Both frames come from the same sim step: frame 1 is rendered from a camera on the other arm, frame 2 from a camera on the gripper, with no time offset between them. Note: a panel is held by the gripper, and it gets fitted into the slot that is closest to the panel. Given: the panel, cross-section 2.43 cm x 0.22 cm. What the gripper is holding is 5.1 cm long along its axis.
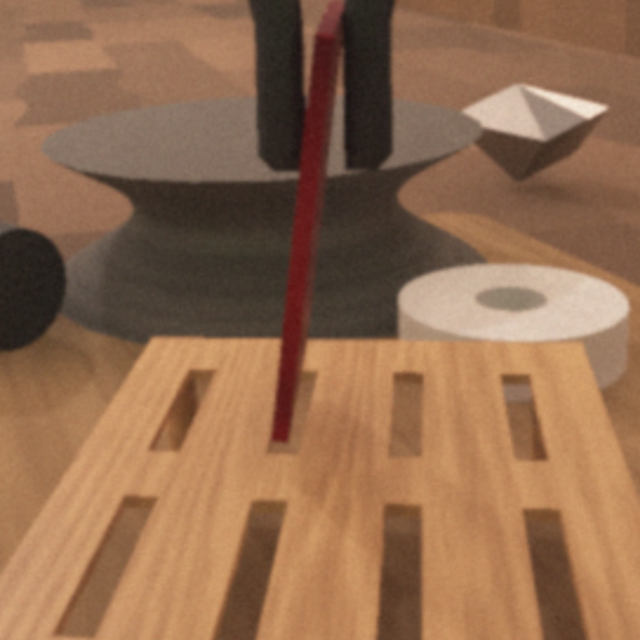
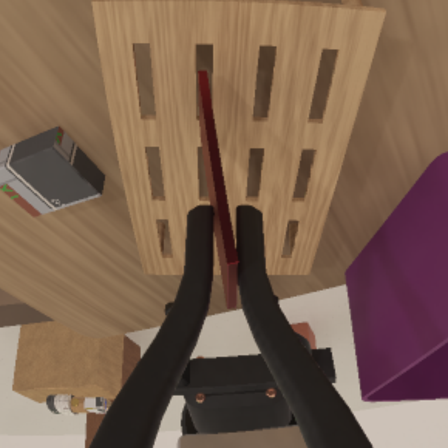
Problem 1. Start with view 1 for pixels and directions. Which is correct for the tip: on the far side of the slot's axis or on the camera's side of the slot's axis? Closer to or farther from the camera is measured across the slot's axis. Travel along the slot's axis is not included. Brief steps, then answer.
View 1: tip at (289, 394), slot at (294, 409)
View 2: tip at (203, 103), slot at (204, 84)
Let g be the gap along the axis, d the offset away from view 1's camera, and s the offset to the right in view 1
s ≈ -0.6 mm
In view 1 it looks 1.9 mm out along the axis: 0.9 g + 0.43 d = 1.9
In view 2 it looks 5.0 mm out along the axis: 0.66 g - 0.74 d - 0.14 s = 5.0
Solving: g = 3.7 mm, d = -3.3 mm
Final answer: camera's side
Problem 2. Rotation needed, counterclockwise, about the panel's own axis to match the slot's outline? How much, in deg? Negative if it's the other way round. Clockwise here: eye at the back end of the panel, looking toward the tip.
-1
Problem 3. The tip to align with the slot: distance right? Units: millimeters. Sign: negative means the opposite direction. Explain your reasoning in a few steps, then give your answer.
Tip at (289, 394), slot at (294, 409)
Gap along the axis ≈ 3.7 mm
Pushed straight in, it lands at (290, 419)
Its miss has a component of 4.4 px left
Scale that way ≈ 7.3 px/mm
Offset = 4.4 / 7.3 = 0.6 mm
Final answer: 0.6
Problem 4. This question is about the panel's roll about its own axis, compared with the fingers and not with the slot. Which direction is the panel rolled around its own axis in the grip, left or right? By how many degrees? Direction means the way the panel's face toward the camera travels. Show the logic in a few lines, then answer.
Across its tip, its midline runs from (281, 393) to (297, 396)
Square in the fingers, that would run from (281, 393) to (297, 396)
So it's rolled about 0°
Final answer: 0°
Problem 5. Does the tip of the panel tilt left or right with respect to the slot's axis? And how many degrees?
left, 8°
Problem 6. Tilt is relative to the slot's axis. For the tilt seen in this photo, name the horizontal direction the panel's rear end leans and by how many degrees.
Right, 8°
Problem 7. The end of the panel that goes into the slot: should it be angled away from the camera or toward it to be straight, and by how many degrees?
Toward the camera, 5°
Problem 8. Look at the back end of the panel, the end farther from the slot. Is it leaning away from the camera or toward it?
Toward it
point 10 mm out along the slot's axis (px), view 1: (291, 341)
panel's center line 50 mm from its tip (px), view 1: (330, 27)
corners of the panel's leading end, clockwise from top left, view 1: (290, 352), (305, 354), (287, 444), (270, 442)
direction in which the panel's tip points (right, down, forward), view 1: [-0.10, 0.94, 0.33]
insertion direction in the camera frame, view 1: [0.04, 0.97, 0.24]
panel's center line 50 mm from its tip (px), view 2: (231, 281)
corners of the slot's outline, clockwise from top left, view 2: (195, 43), (213, 43), (212, 120), (196, 120)
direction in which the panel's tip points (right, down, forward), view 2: [-0.22, -0.86, 0.47]
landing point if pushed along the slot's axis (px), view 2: (203, 93)
